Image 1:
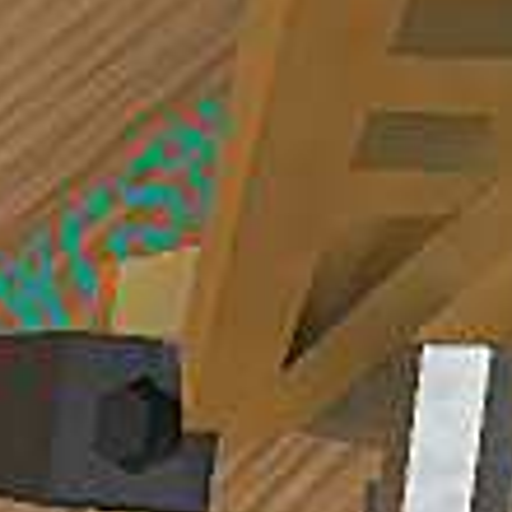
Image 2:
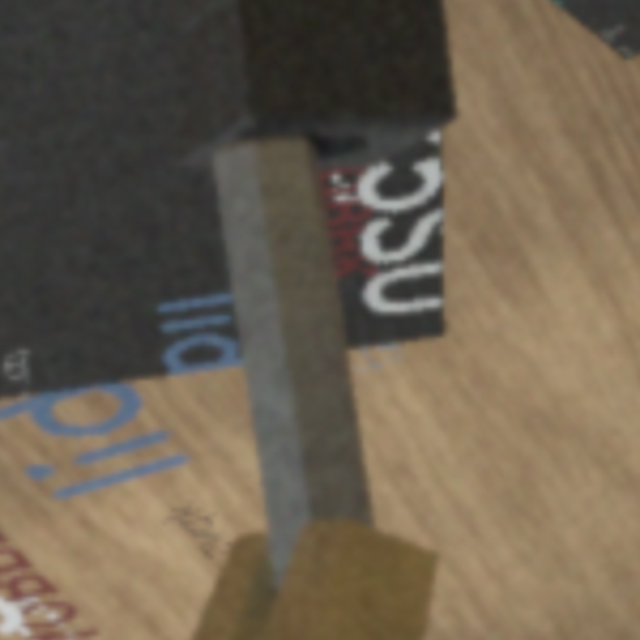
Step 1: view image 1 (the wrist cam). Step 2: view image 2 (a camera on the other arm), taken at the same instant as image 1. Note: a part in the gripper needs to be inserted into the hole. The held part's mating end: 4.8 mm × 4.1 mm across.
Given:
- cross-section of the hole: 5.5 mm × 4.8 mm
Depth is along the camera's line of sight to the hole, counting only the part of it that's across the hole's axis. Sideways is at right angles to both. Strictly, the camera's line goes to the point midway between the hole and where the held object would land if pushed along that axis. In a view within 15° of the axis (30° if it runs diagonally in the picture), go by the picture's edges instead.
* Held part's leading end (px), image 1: [196, 365]
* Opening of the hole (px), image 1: [140, 425]
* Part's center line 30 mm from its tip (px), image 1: [451, 404]
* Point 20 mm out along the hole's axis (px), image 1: [295, 434]
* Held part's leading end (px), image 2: [262, 145]
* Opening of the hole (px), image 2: [313, 148]
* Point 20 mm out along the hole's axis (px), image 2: [357, 566]
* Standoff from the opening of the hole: 1 mm
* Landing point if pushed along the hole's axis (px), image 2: [261, 135]
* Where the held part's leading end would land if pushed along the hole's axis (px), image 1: [192, 365]

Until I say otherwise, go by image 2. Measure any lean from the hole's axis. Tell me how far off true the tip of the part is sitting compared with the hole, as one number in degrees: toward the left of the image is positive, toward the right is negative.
2.7°

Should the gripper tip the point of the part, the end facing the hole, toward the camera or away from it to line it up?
Away from it

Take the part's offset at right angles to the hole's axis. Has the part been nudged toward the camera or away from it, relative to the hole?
Toward it

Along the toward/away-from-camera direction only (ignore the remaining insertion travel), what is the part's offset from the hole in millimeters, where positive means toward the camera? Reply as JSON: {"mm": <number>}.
{"mm": 4}
